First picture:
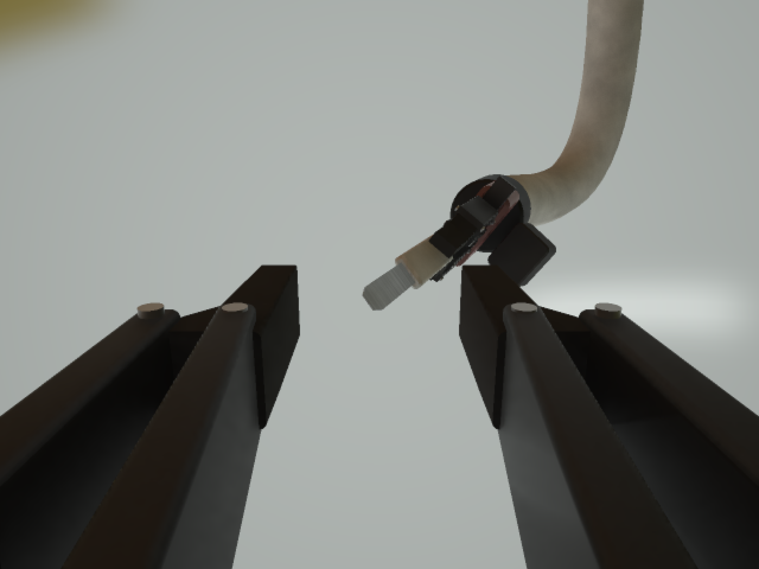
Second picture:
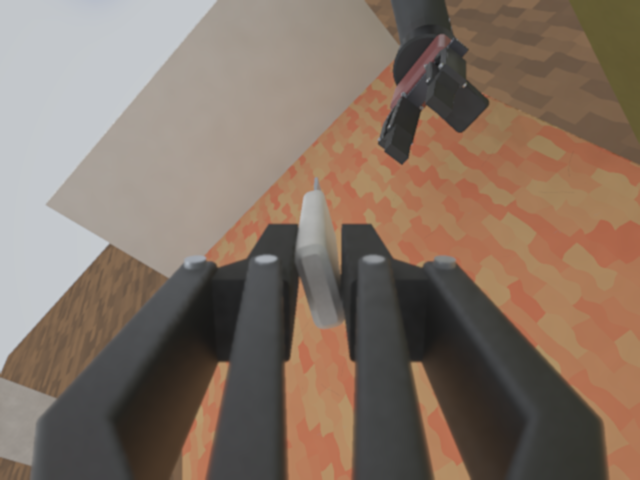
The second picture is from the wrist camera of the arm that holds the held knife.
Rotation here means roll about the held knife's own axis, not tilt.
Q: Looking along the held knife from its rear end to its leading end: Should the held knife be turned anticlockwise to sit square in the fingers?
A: no
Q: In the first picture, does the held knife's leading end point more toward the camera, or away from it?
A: toward
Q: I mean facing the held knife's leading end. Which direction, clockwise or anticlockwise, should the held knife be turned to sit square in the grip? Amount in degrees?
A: anticlockwise, 15°
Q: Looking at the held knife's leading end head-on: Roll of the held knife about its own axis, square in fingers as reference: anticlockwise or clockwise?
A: clockwise
